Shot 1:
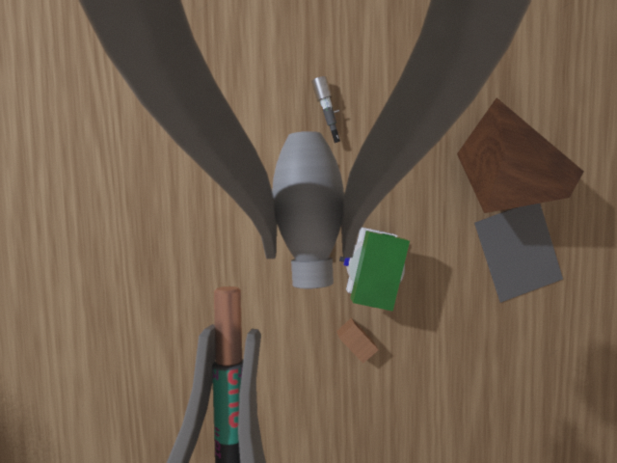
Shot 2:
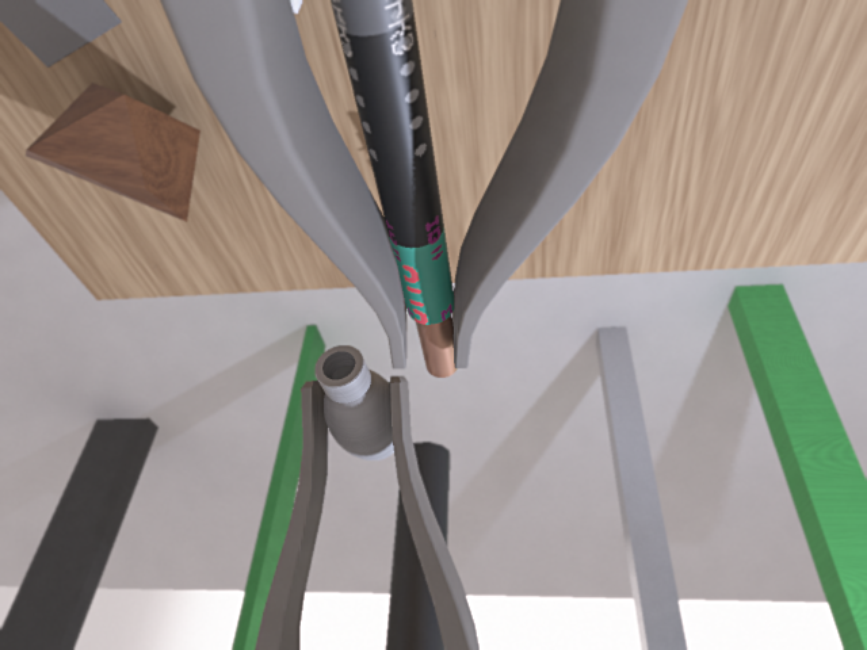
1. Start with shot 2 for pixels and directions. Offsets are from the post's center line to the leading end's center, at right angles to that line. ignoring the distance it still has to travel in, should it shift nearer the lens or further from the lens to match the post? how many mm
nearer the lens, 11.0 mm
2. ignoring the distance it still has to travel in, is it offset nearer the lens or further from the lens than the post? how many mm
further from the lens, 11.0 mm
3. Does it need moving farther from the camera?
No.
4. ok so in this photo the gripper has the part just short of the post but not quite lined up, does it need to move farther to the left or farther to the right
farther to the right
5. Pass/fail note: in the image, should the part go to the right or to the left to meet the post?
To the right
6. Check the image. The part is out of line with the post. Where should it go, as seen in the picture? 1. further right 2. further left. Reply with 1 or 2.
1
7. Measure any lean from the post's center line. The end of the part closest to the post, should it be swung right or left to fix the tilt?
It should be swung right.
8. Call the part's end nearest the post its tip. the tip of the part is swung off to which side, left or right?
left
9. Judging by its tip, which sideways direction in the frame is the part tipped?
Left
